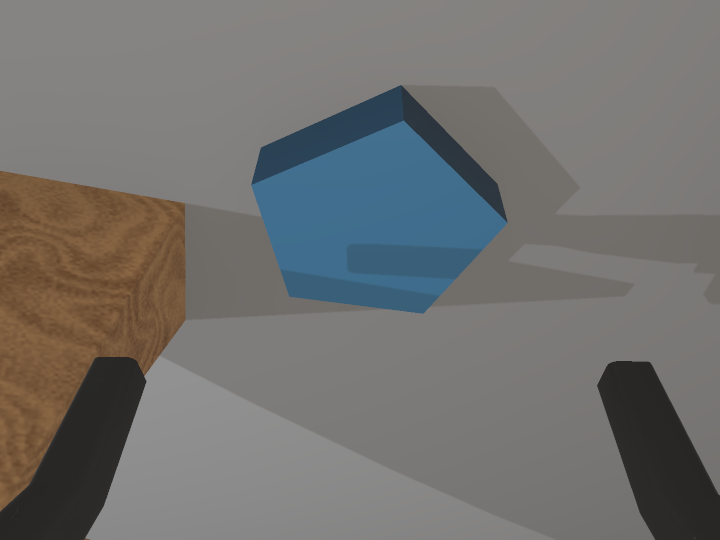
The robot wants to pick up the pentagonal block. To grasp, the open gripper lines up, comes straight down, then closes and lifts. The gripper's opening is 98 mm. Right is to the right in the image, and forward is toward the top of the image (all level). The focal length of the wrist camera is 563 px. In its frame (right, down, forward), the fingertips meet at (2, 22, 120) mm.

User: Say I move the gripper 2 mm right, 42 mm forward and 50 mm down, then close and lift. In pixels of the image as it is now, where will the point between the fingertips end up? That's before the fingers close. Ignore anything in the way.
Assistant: (384, 79)

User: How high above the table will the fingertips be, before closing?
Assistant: 5 mm

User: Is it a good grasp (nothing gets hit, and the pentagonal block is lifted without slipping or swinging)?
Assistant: No.
